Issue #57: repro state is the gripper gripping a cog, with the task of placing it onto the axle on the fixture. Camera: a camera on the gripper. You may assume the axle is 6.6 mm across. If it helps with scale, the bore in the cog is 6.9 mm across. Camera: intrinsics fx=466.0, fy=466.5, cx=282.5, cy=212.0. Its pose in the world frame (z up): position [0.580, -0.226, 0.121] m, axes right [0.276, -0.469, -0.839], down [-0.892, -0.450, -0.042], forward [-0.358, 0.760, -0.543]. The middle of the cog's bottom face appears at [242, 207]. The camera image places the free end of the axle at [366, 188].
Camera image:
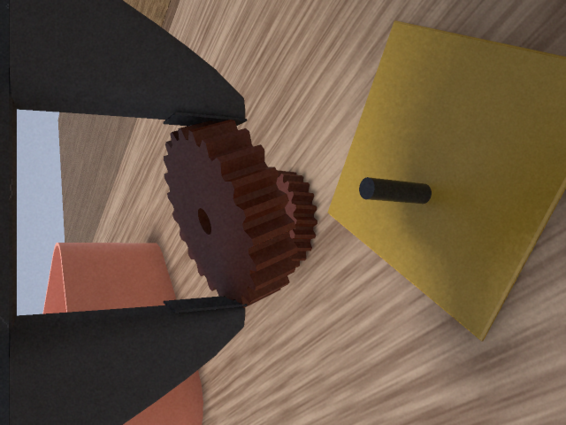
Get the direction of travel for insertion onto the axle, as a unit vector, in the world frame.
[0.00, 0.00, -1.00]
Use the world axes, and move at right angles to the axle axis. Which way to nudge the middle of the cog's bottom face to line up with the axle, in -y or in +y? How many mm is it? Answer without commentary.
0.7 mm -y
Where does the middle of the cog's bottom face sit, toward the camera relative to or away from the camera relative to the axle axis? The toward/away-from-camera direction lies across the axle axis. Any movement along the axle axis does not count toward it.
away
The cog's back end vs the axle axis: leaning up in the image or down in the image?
down
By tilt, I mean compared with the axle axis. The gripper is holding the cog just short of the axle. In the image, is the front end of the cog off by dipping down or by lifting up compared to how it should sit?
up
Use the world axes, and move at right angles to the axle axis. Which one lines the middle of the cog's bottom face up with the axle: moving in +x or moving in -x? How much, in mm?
8.6 mm +x
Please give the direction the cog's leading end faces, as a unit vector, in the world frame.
[0.33, 0.14, -0.93]
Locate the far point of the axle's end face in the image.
[359, 188]
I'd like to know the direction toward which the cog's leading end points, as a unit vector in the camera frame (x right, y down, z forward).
[0.81, -0.32, 0.50]
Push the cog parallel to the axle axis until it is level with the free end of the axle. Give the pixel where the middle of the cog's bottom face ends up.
[355, 213]
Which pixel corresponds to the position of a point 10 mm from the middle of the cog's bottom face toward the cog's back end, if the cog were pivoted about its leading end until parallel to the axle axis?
[206, 205]
